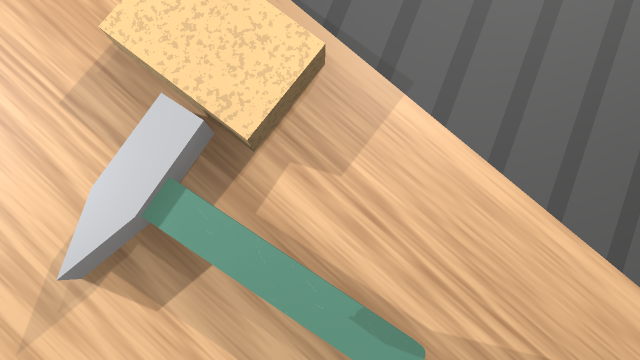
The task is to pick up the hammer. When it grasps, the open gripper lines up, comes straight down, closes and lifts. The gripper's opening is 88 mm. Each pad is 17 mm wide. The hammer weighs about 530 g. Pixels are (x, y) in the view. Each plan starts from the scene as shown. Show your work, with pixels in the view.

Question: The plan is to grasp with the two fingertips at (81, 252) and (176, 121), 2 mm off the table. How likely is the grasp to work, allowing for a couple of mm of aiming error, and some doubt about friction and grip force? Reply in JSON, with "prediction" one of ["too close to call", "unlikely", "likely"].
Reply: Way in: a finger hits the hammer at (71, 261).
Answer: {"prediction": "unlikely"}

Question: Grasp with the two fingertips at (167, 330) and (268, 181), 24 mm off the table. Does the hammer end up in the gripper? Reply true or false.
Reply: Way in: clear.
Between the pads: nothing. They close 3 mm short of it.
Answer: false
